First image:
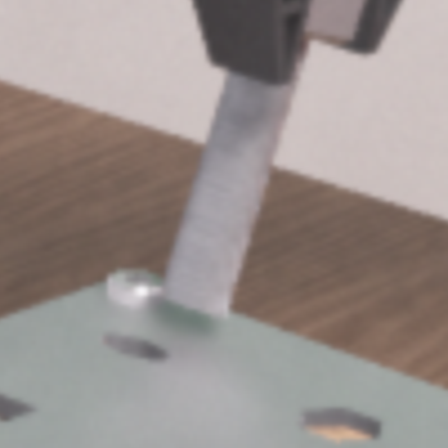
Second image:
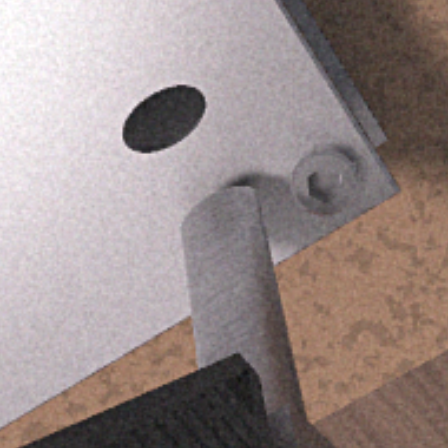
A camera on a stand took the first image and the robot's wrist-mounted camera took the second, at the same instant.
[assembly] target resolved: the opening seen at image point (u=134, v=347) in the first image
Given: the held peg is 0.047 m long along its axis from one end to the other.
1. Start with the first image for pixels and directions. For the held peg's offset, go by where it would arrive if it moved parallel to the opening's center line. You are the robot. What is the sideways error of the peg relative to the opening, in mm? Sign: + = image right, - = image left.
+5.8 mm
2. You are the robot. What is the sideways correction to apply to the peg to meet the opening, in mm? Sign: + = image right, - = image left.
-5.8 mm
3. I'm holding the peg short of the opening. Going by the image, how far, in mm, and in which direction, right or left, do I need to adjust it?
5.8 mm, left
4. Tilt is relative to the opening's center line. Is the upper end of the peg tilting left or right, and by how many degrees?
Right, 10.2 degrees
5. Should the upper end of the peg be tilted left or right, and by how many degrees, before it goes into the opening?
Left, 10.2 degrees
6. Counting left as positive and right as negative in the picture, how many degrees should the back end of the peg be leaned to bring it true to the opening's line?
10.2°
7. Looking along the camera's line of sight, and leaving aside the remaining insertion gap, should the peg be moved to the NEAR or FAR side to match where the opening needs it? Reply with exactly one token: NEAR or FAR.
NEAR
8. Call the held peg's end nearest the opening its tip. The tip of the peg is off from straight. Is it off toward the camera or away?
toward
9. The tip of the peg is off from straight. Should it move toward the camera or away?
away
